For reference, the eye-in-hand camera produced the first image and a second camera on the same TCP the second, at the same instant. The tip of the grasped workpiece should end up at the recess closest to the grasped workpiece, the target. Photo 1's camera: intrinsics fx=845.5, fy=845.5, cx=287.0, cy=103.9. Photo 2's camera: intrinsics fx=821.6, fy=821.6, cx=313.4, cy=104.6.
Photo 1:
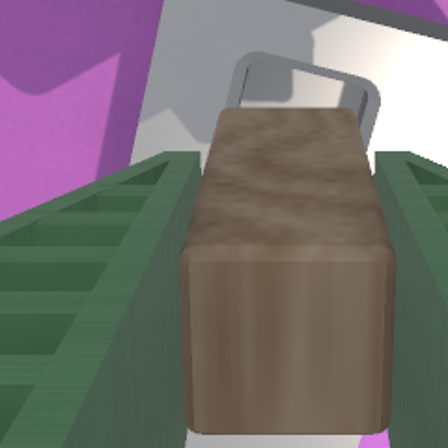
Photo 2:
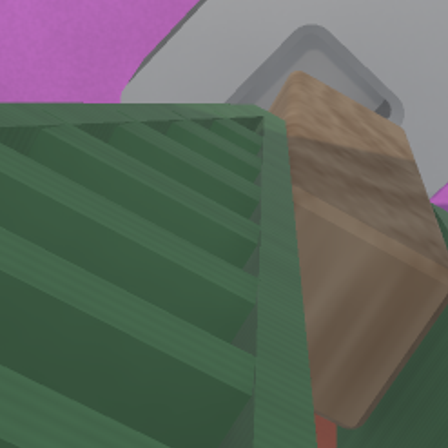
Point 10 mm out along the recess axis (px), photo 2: (315, 137)
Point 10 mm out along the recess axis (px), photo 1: (291, 157)
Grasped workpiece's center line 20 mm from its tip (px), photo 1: (287, 236)
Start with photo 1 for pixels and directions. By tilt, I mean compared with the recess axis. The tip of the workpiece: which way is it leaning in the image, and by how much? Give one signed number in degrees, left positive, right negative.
3°
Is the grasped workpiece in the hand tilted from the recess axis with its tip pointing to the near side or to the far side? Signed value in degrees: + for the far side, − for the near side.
0
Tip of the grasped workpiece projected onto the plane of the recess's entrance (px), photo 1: (292, 134)
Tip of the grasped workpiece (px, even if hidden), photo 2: (318, 152)
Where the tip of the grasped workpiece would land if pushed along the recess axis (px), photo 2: (313, 117)
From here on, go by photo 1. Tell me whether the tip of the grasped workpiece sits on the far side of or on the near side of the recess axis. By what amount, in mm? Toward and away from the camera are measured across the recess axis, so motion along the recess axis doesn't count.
0 mm
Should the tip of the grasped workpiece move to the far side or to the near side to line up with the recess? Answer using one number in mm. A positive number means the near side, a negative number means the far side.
0
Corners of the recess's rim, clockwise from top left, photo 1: (248, 60), (371, 91), (339, 206), (220, 176)
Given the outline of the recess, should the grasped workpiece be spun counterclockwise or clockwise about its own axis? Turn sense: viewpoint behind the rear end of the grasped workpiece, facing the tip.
Clockwise
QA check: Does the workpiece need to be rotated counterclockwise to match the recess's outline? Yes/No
No
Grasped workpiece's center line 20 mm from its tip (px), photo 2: (319, 213)
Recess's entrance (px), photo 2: (312, 115)
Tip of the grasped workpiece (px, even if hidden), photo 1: (287, 170)
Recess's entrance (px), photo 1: (294, 134)
